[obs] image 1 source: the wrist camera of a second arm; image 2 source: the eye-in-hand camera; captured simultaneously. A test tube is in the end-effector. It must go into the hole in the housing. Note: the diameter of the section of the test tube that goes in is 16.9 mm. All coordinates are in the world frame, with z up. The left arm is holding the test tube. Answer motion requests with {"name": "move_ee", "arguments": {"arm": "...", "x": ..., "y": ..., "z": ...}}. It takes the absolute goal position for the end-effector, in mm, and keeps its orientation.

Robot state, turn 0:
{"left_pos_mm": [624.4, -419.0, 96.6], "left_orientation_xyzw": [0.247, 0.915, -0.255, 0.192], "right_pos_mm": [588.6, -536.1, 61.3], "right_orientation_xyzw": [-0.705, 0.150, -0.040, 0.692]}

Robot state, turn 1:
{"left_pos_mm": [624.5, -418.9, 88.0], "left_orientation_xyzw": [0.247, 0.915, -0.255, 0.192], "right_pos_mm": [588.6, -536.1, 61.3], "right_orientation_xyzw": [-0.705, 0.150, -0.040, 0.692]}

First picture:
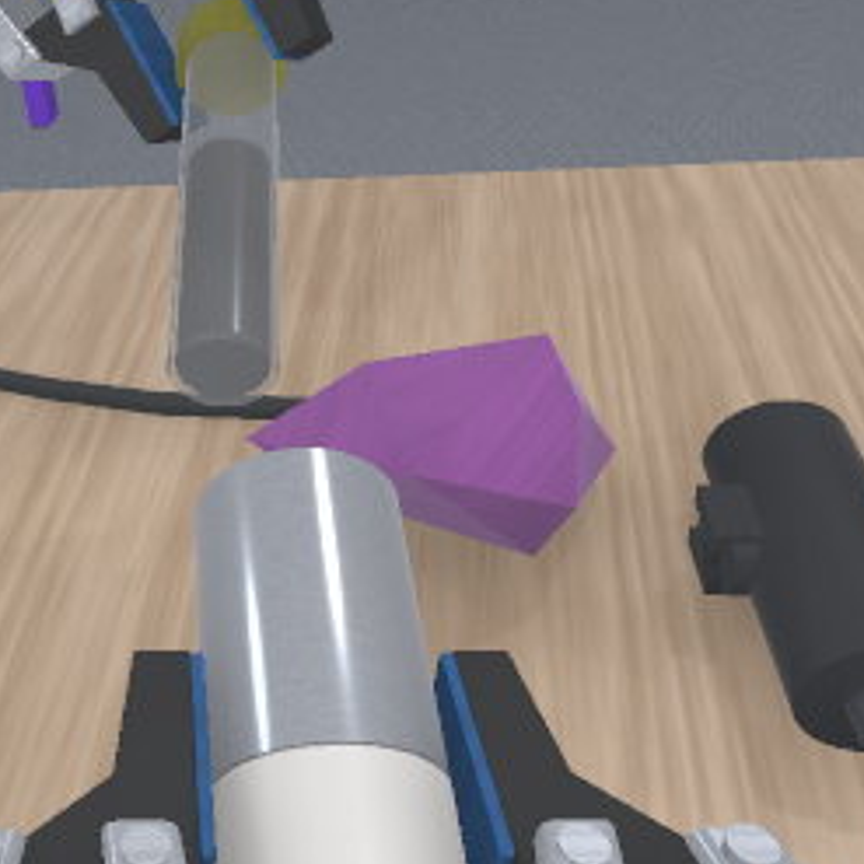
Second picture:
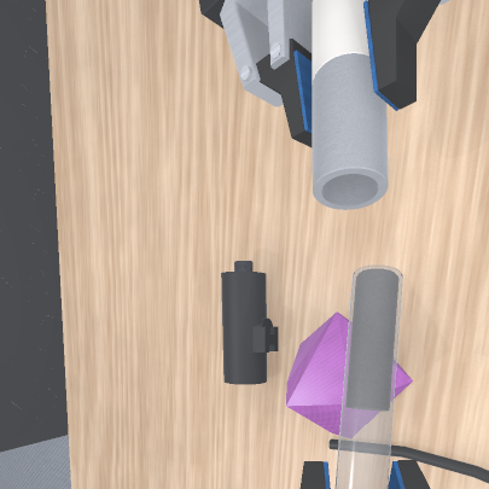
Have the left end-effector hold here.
{"name": "move_ee", "arguments": {"arm": "left", "x": 624.5, "y": -418.9, "z": 88.0}}
